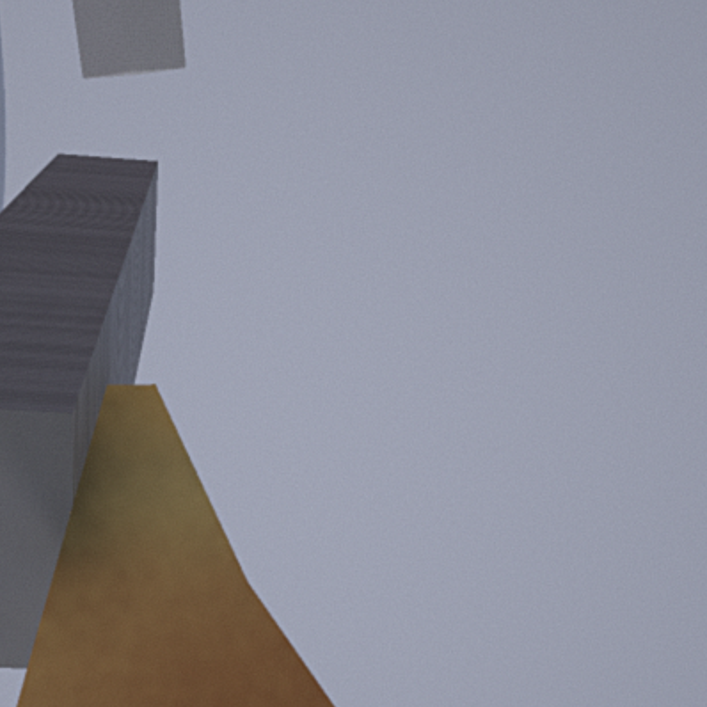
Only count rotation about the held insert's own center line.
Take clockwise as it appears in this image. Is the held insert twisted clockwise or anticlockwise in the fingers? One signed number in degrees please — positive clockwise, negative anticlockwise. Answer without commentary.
4

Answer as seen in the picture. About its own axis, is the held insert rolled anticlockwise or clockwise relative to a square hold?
Clockwise
